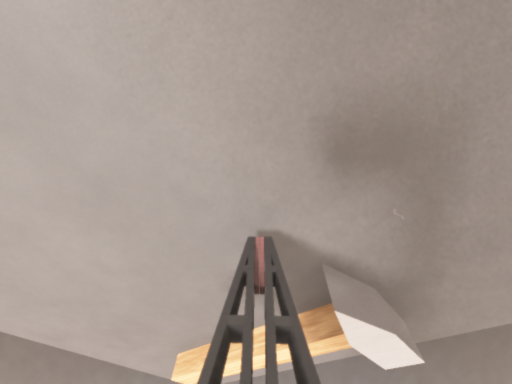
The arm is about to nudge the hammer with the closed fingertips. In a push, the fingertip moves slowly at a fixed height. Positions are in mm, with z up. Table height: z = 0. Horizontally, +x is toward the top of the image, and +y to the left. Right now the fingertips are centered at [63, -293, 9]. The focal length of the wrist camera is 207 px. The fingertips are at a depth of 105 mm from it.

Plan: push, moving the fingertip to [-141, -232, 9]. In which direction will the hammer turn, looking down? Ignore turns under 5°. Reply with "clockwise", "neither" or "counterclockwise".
counterclockwise

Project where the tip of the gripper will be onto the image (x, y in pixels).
[202, 365]

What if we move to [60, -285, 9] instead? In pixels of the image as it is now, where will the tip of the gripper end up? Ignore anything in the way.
[244, 245]
